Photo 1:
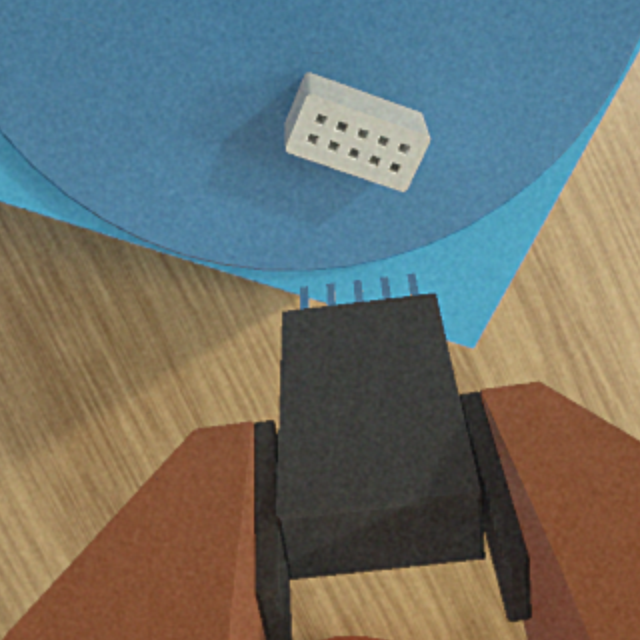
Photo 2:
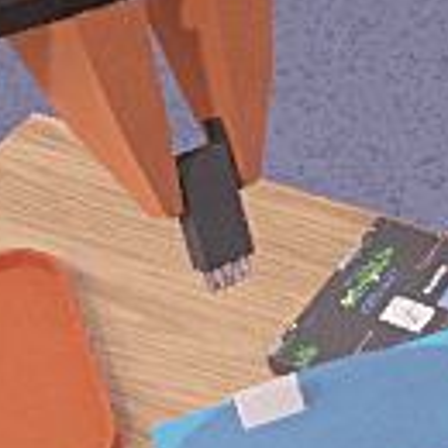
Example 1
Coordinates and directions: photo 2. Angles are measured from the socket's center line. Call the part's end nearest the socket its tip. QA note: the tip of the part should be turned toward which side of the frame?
Right
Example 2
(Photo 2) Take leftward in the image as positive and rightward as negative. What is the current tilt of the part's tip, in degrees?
2°
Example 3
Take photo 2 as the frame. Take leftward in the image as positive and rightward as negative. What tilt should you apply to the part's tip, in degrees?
-2°
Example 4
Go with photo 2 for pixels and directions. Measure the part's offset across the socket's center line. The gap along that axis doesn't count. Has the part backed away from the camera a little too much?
Yes
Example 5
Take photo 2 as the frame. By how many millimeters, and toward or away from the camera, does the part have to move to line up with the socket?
4.8 mm toward the camera.
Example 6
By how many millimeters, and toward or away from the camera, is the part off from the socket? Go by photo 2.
4.8 mm away from the camera.
